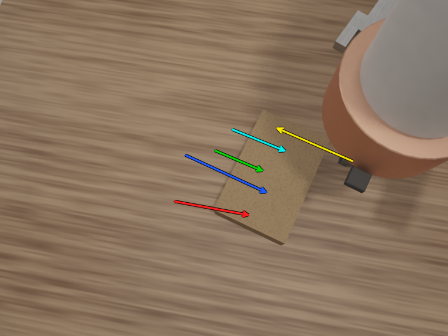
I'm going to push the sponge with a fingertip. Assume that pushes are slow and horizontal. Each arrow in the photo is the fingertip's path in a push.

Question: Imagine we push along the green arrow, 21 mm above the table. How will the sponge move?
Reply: It slides along with almost no turn.
